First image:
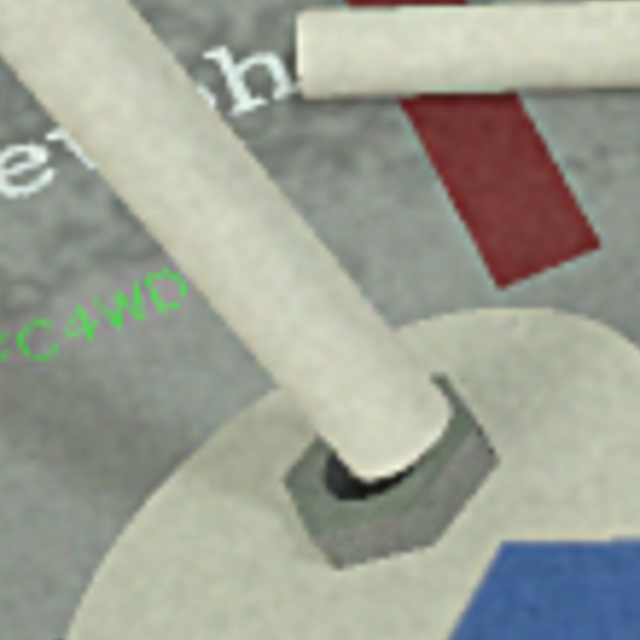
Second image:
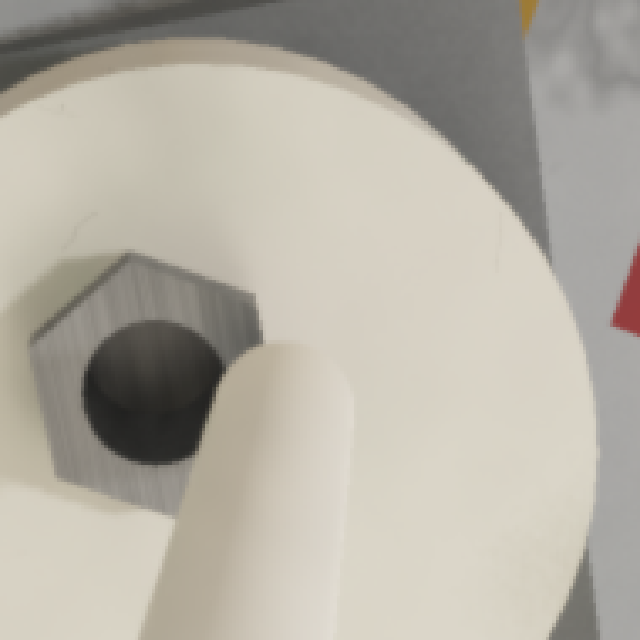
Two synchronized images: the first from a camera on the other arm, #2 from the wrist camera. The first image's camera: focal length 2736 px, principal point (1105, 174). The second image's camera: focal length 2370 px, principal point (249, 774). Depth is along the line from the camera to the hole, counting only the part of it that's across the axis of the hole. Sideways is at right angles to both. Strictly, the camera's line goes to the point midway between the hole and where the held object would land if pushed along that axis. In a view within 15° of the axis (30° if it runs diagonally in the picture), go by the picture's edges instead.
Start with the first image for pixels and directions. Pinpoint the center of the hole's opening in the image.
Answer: (378, 454)

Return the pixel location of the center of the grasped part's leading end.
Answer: (400, 435)

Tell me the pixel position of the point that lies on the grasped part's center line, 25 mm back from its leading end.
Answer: (259, 264)

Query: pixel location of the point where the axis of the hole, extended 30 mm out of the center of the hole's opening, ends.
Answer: (230, 262)

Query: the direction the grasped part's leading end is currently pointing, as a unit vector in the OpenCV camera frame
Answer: [0.41, 0.73, 0.55]

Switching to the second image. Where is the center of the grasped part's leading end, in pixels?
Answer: (284, 410)

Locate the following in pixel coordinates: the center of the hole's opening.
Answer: (155, 393)

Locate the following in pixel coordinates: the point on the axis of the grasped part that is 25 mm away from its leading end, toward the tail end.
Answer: (268, 491)

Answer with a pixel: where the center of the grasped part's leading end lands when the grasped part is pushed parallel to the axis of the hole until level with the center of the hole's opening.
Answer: (278, 389)

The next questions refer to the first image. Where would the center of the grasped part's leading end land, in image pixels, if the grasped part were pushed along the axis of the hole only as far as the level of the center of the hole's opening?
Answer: (436, 483)

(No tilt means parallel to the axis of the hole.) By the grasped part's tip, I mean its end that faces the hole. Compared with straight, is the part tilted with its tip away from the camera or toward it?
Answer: It's tilted with its tip toward the camera.

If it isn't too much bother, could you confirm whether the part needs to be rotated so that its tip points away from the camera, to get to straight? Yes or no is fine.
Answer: Yes

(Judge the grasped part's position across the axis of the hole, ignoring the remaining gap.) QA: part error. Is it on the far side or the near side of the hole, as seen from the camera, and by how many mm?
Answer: Near side, 11 mm

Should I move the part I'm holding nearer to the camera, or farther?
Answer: I should move it farther.

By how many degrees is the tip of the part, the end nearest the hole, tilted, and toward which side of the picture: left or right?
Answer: 2° to the right

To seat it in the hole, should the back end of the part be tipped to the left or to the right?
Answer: right
